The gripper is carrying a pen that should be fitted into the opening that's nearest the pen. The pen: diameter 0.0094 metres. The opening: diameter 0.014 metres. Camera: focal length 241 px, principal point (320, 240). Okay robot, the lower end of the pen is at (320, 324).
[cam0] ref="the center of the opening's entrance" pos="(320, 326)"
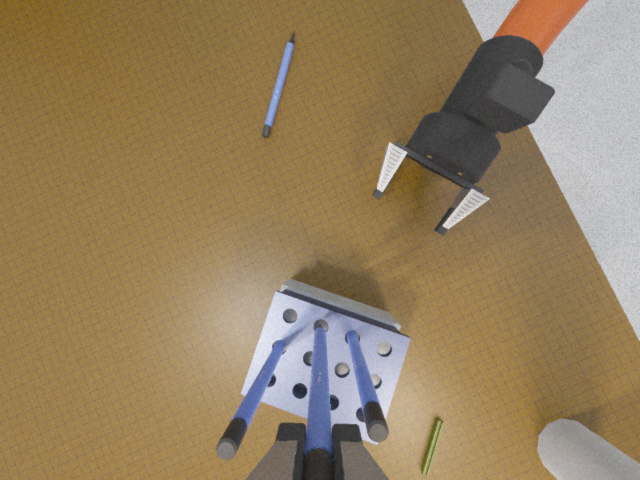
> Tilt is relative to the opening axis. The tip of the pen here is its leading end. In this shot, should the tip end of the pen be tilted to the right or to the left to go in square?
It should be tilted to the right.
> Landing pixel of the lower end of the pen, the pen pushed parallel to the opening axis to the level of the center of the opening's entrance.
(320, 322)
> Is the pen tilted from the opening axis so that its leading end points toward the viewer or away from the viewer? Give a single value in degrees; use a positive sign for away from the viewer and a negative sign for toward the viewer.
-0.8
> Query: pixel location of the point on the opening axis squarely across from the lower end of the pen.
(320, 329)
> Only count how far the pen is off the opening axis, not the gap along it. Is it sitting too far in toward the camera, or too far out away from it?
Too far in toward the camera
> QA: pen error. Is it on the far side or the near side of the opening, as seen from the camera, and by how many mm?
Near side, 4 mm
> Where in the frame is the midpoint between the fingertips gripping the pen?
(318, 435)
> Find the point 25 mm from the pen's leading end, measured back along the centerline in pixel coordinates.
(320, 335)
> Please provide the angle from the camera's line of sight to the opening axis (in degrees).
17.1
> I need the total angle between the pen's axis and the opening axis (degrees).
2.1
